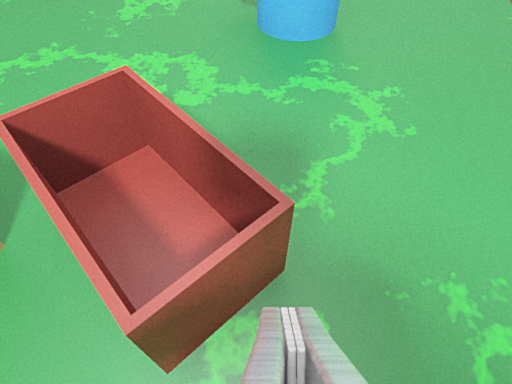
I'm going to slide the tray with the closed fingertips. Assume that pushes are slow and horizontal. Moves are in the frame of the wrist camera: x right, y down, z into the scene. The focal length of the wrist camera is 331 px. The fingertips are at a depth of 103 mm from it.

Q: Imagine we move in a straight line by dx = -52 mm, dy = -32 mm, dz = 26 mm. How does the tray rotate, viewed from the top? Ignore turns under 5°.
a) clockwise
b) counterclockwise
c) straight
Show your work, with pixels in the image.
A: The push goes from [287, 339] to [147, 227].
In the image, it goes mostly left.
The center of mass is at [146, 205]. Projected to the push's height, it's at [132, 173].
The push's line passes below the center of mass.
Pushing left, below the center of mass, turns it clockwise.
Answer: a
